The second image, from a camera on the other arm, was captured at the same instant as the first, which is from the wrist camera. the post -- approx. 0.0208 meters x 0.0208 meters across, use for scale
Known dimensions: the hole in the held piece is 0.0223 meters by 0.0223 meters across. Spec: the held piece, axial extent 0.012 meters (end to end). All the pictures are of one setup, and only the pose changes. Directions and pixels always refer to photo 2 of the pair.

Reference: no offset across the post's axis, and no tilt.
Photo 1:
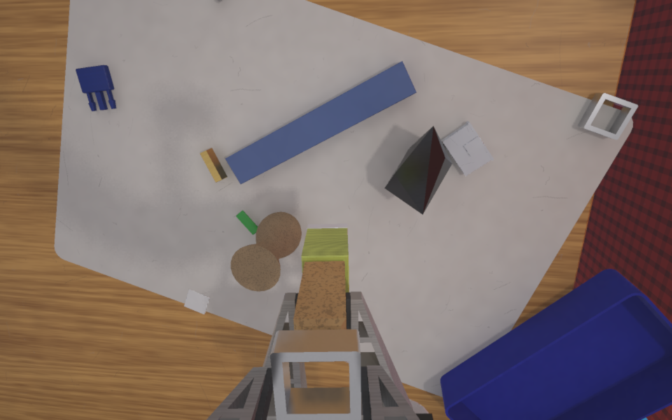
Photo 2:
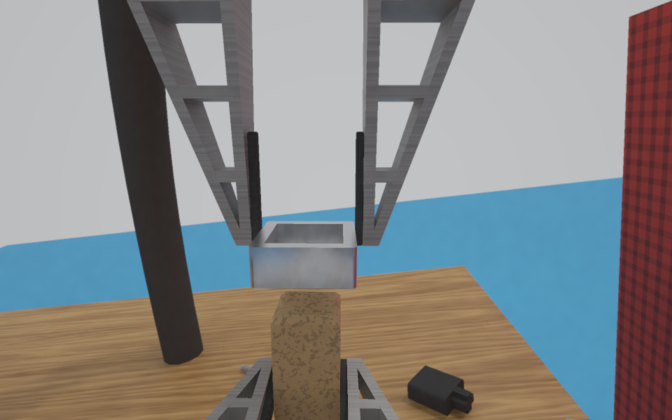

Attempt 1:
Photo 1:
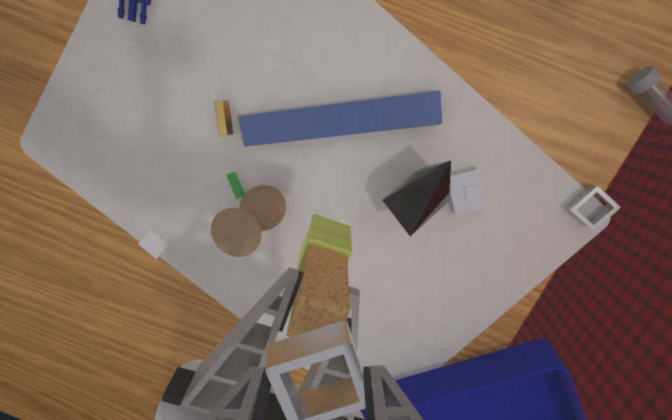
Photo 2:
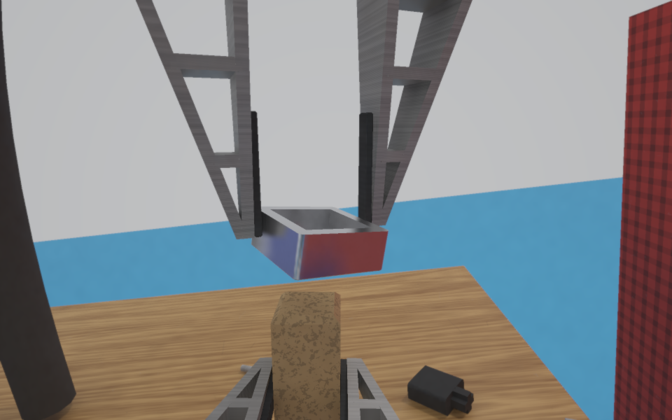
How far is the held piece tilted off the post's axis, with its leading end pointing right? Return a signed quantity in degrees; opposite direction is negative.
-8.0

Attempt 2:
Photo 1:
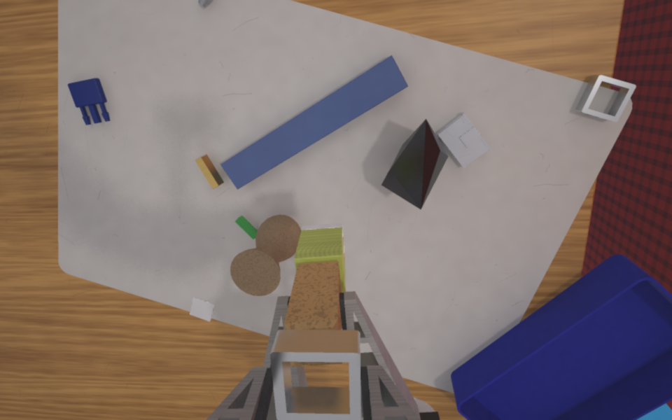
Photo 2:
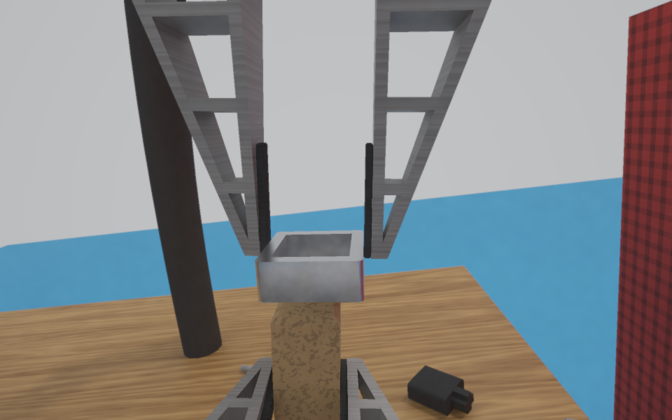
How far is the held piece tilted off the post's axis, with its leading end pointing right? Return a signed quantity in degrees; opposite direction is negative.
2.3

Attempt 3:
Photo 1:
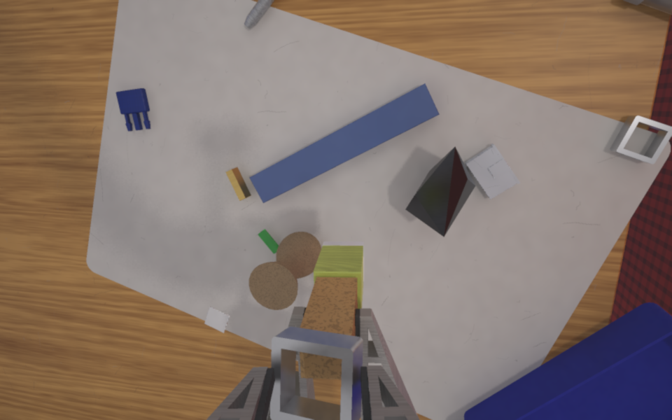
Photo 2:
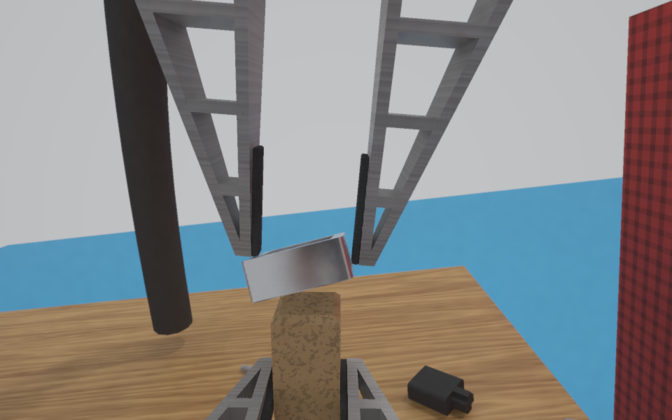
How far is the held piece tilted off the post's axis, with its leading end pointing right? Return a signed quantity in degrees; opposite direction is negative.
13.0

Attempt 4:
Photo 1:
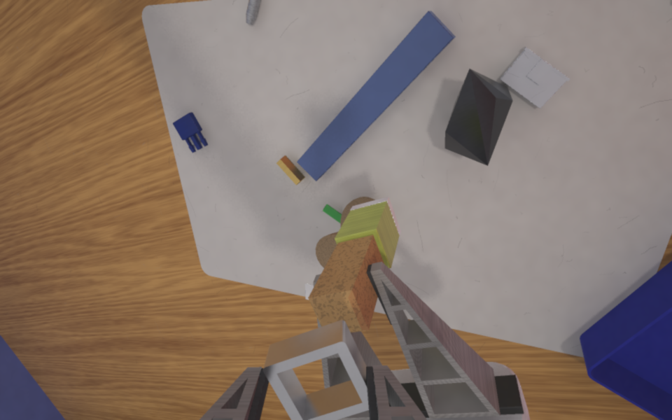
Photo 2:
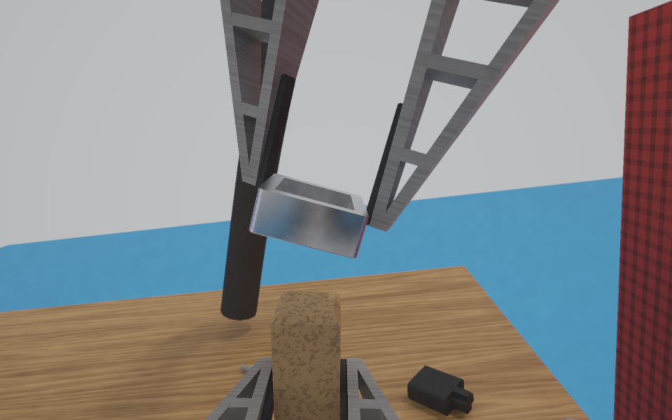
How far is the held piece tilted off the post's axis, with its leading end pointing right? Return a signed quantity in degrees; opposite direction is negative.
-15.2

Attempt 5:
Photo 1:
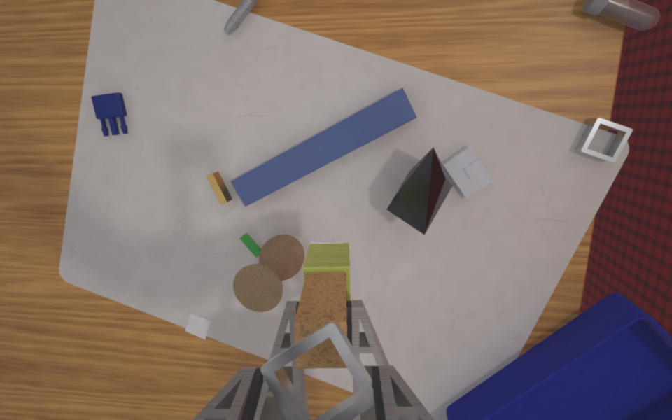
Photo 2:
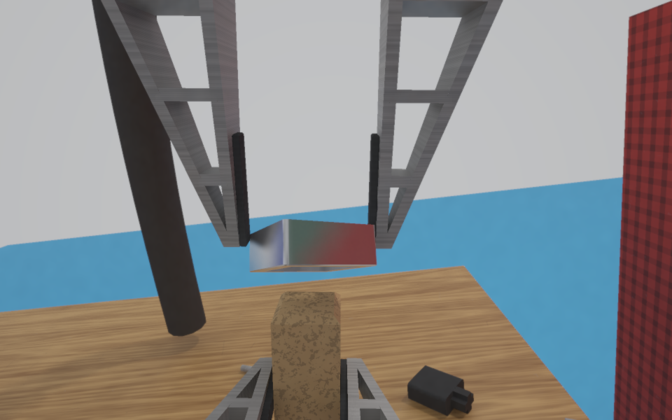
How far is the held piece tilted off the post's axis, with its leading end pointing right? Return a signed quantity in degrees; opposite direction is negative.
0.3
